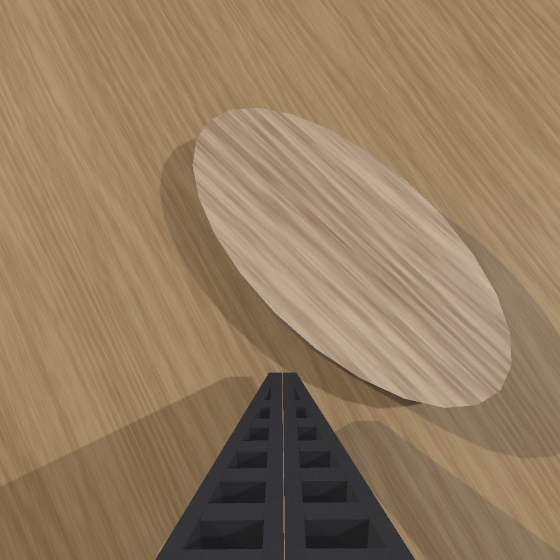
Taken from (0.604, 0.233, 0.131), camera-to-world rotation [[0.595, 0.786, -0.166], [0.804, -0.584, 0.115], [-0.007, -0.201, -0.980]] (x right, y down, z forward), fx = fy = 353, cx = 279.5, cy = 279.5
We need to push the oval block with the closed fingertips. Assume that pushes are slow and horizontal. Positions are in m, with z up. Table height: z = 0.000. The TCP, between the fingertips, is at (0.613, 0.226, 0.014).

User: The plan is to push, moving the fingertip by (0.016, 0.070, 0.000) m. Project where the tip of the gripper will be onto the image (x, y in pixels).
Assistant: (478, 298)

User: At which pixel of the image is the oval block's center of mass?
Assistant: (338, 251)

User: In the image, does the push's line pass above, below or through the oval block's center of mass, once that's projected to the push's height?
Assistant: Below it

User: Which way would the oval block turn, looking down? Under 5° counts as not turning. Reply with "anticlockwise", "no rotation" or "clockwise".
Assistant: anticlockwise
